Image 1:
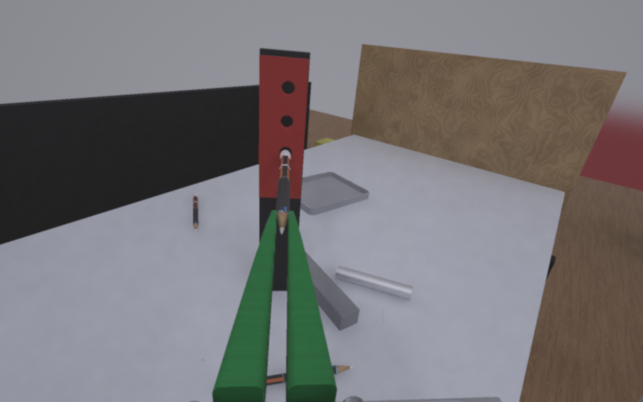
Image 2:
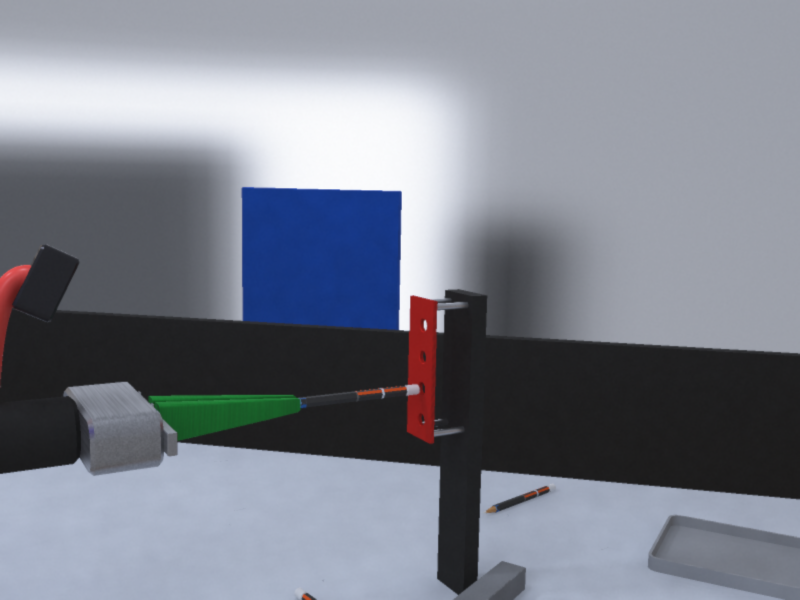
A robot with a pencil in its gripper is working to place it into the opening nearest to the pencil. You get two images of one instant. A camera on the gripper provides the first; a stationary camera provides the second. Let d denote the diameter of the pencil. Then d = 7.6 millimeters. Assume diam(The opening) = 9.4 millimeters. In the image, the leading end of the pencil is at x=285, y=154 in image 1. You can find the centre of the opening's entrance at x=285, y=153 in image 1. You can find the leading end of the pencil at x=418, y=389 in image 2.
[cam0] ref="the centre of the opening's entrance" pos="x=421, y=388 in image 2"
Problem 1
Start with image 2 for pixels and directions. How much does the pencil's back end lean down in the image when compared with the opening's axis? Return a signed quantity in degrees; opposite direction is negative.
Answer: -0.1
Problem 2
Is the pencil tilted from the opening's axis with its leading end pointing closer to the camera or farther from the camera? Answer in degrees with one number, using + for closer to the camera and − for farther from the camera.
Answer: 0.2
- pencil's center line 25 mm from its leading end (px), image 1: x=284, y=166
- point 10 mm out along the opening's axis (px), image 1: x=285, y=157
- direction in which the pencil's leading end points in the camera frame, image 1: [-0.08, -0.45, 0.89]
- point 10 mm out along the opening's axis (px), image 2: x=410, y=389
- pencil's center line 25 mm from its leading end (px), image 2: x=389, y=392
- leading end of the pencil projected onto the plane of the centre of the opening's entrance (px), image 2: x=421, y=388
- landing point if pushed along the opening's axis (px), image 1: x=285, y=153
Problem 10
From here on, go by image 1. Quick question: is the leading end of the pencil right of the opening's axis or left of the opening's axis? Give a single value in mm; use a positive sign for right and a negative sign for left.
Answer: -0.2
